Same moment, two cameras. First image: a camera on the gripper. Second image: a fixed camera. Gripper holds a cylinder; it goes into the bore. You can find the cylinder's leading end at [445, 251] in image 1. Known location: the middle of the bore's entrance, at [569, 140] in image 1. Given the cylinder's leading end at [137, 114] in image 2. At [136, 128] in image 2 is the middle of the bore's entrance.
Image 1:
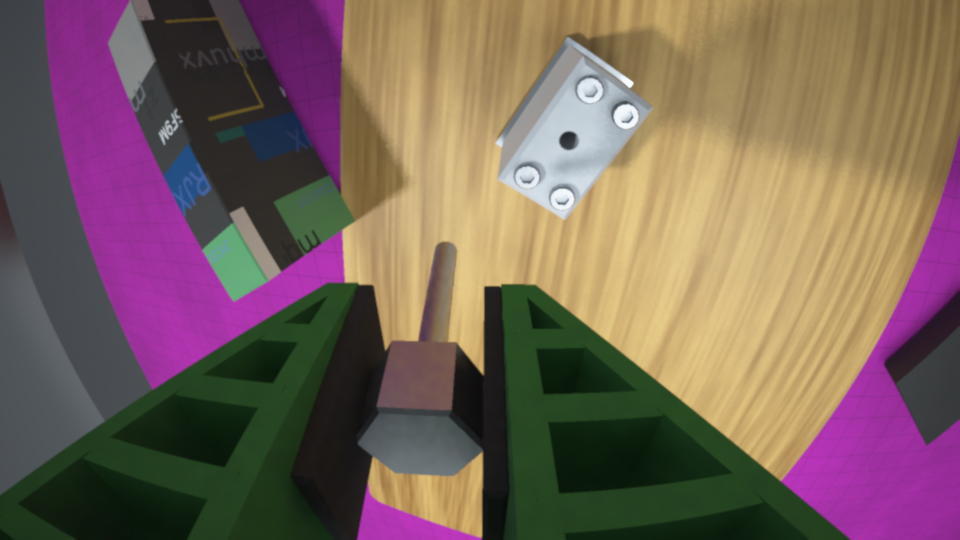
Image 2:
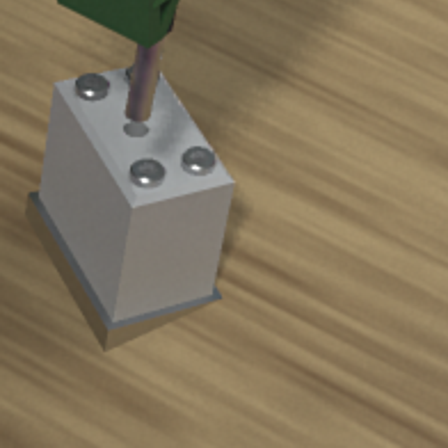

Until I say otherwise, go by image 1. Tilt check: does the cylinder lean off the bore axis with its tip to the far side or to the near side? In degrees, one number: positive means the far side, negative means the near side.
1
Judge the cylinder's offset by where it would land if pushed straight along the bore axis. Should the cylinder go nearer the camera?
Yes
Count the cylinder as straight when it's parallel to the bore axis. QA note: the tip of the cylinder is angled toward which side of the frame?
Left
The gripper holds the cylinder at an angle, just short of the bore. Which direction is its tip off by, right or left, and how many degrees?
Left, 4 degrees
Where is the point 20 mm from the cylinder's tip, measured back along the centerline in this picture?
[436, 318]
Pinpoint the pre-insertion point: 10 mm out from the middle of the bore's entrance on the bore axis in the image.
[573, 154]
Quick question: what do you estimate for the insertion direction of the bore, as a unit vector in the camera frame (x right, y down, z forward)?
[0.09, -0.57, 0.82]
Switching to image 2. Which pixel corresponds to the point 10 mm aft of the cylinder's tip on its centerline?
[146, 68]
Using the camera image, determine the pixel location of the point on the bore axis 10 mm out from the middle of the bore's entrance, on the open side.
[142, 89]
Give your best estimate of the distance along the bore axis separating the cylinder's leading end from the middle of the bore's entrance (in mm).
28.7
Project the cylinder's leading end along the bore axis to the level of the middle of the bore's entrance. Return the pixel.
[117, 233]
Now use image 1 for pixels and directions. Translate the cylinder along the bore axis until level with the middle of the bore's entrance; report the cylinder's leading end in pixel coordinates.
[463, 189]
